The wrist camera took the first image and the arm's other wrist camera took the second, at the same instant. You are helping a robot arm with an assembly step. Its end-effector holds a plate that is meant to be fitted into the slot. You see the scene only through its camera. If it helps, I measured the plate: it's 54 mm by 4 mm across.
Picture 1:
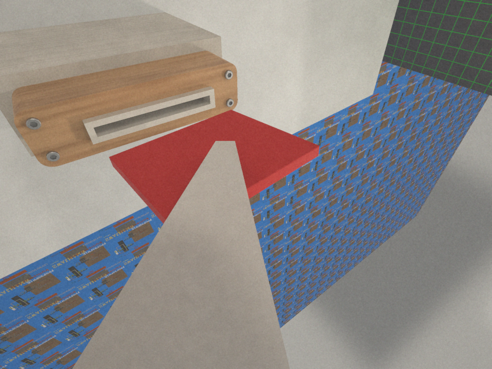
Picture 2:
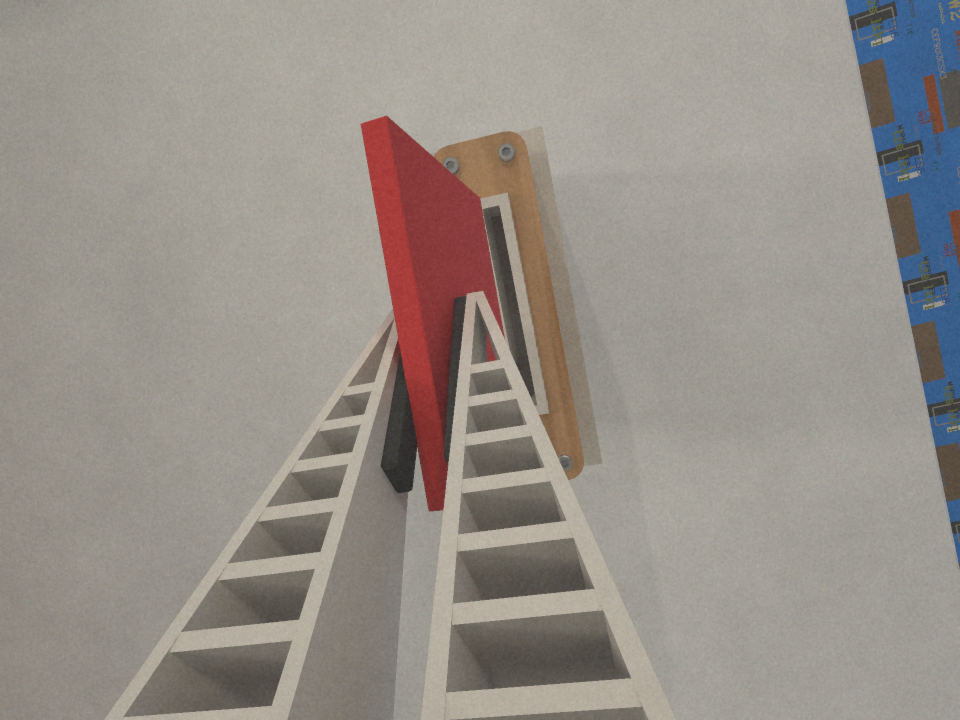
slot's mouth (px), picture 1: (158, 114)
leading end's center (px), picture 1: (178, 134)
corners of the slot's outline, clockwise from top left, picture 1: (93, 127), (209, 95), (210, 103), (97, 137)
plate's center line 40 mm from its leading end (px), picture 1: (242, 175)
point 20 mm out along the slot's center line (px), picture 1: (175, 133)
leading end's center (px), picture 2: (492, 319)
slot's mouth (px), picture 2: (510, 309)
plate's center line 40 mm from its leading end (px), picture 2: (428, 316)
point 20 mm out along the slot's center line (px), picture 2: (503, 314)
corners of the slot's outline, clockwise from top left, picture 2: (482, 209), (499, 205), (537, 405), (520, 407)
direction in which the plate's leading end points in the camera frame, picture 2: [0.26, -0.05, 0.96]
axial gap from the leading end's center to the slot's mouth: 25 mm
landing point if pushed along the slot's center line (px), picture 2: (503, 312)
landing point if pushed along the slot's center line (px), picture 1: (156, 110)
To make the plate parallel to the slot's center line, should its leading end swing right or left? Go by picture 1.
right
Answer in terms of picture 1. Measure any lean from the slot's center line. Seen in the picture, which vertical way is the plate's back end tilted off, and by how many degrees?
Up, 6°
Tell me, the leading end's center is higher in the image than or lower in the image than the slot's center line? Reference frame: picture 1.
higher
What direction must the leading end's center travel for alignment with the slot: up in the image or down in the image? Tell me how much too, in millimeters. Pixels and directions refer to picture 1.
down, 2 mm
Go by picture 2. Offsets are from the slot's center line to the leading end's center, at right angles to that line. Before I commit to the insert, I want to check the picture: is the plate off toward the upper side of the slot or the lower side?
It's off toward the lower side in the picture.
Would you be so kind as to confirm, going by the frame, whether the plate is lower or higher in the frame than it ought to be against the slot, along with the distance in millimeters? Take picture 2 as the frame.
Lower, 1 mm
